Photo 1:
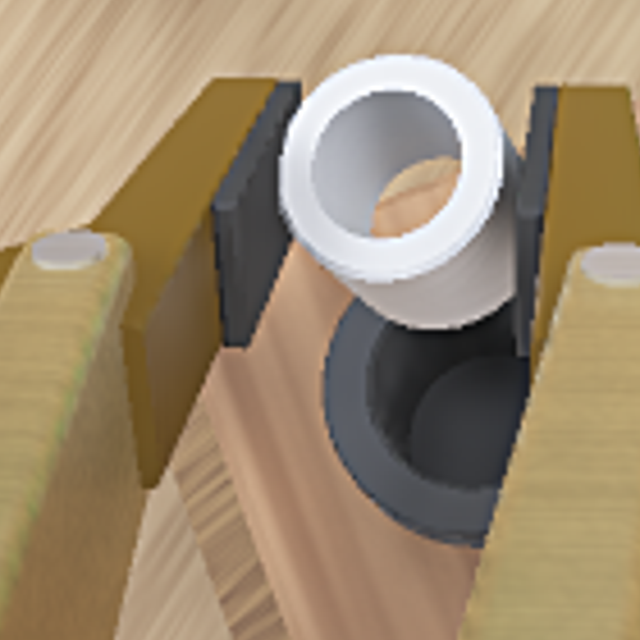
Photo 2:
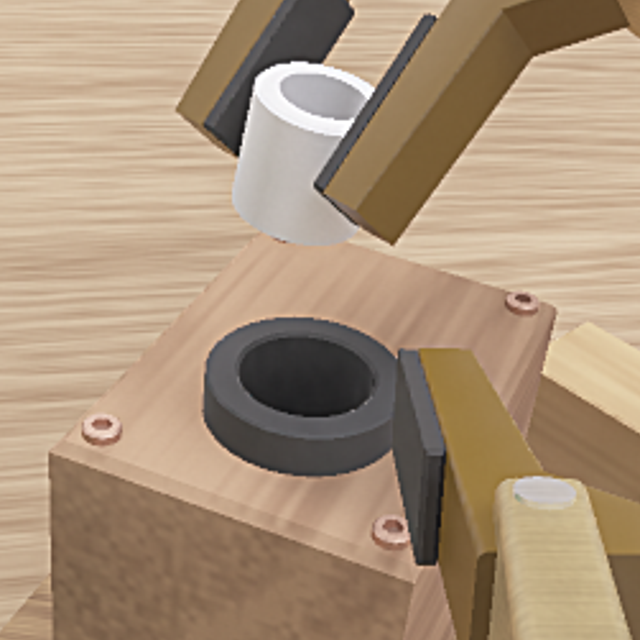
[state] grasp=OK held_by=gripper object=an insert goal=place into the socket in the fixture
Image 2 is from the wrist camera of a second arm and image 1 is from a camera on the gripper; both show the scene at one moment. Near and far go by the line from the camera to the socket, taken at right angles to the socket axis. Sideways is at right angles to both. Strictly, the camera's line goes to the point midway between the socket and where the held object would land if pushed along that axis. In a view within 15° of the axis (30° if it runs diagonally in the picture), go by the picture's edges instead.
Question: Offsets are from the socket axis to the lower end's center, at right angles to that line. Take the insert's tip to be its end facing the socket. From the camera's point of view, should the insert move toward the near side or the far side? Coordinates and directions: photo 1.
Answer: Toward the near side.

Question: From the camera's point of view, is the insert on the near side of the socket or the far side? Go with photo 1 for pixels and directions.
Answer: The far side.

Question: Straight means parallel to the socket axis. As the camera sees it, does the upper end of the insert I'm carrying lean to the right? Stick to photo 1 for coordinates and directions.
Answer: No

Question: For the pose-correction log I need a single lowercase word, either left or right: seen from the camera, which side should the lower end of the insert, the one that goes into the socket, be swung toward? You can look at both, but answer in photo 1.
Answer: left

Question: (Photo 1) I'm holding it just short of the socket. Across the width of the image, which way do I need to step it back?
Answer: To the left.

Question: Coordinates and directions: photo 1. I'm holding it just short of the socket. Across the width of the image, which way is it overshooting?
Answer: To the right.

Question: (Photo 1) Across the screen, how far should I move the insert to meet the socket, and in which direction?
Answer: 2 mm to the left
